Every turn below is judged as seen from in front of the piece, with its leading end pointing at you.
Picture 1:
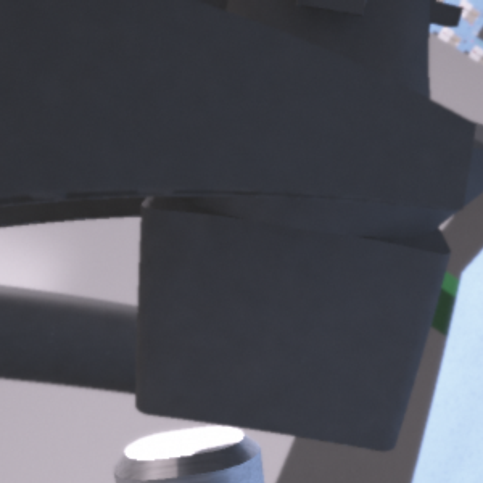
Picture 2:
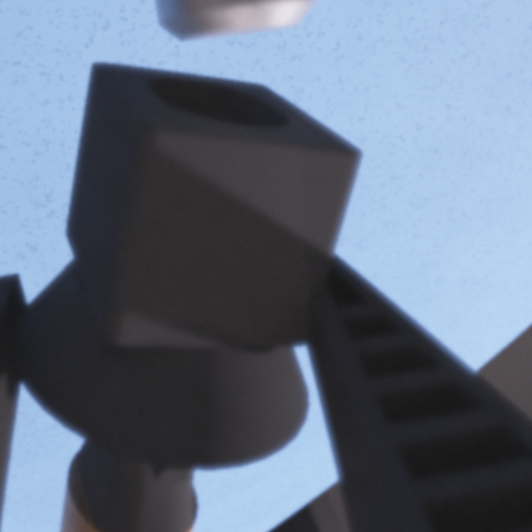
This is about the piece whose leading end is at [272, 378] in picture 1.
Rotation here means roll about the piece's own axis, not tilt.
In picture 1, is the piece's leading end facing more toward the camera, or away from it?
away

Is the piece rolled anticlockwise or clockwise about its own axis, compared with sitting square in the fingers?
anticlockwise
